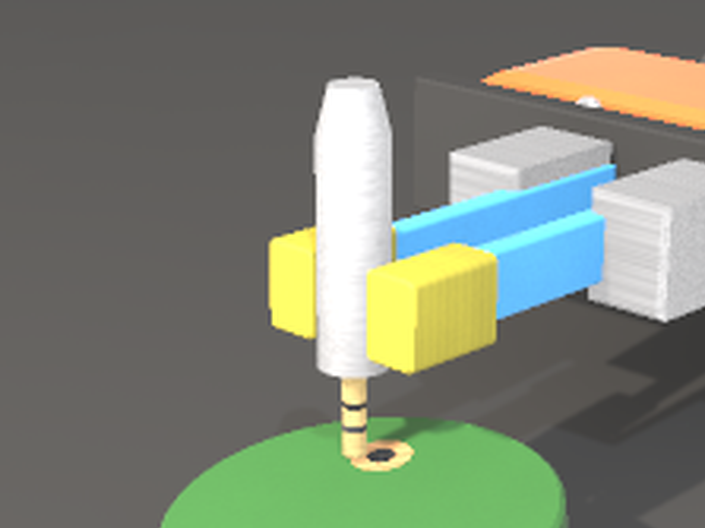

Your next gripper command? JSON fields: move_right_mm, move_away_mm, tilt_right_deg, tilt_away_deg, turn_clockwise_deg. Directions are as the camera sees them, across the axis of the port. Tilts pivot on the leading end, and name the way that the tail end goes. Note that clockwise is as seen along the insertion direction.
{"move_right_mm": 3.8, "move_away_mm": -0.3, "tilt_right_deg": -7, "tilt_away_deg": -4, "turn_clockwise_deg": 0}

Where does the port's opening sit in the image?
(381, 455)

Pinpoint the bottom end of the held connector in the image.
(354, 456)

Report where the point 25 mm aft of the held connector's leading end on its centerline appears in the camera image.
(354, 289)

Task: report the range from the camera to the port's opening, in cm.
29.7 cm

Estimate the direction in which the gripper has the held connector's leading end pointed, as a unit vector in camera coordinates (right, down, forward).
[0.02, 0.91, 0.41]

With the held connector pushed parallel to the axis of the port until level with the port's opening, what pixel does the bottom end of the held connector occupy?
(355, 458)

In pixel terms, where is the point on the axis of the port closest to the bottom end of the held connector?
(381, 453)

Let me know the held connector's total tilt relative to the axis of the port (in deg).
8
